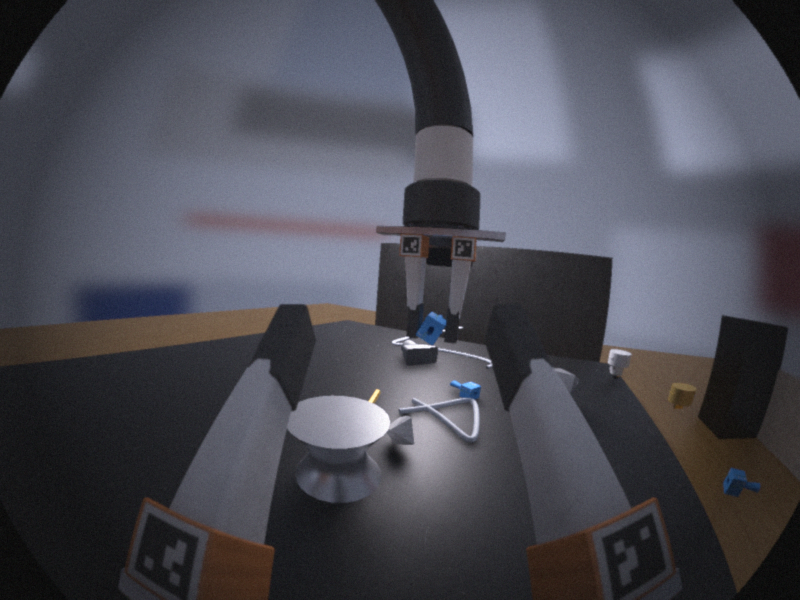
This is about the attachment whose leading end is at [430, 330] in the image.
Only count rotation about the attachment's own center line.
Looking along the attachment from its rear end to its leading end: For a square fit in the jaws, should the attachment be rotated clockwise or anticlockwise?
clockwise
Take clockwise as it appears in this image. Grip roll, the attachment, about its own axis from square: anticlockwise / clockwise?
clockwise
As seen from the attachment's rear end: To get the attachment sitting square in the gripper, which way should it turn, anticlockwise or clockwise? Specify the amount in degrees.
clockwise, 26°
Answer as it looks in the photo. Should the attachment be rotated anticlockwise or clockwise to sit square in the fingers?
anticlockwise
